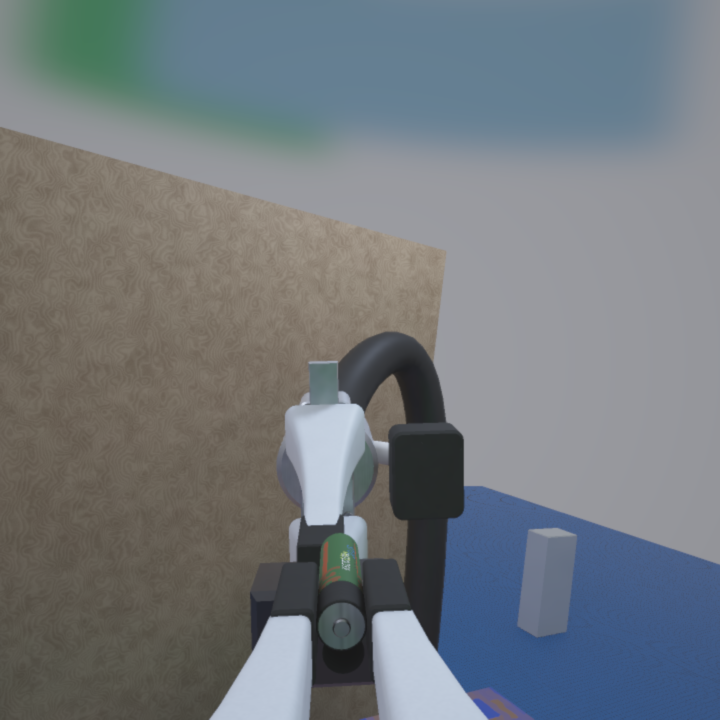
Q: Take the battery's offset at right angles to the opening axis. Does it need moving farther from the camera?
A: Yes.
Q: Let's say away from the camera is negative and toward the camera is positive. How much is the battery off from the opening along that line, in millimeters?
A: +28.7 mm
